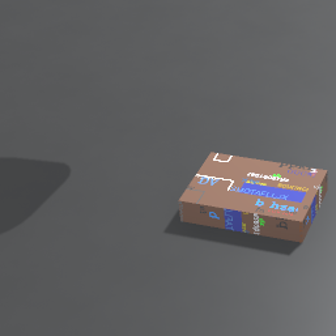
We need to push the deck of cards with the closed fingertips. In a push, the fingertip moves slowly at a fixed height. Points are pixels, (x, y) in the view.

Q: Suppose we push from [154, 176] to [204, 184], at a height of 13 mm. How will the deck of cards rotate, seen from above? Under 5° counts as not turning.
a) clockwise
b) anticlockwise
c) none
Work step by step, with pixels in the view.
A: In the view, it goes mostly right.
The center of mass is at [254, 195]. Projected to the push's height, it's at [254, 190].
The push's line passes through the center of mass.
Pushing right, through the center of mass, slides it with almost no turn.
Answer: c
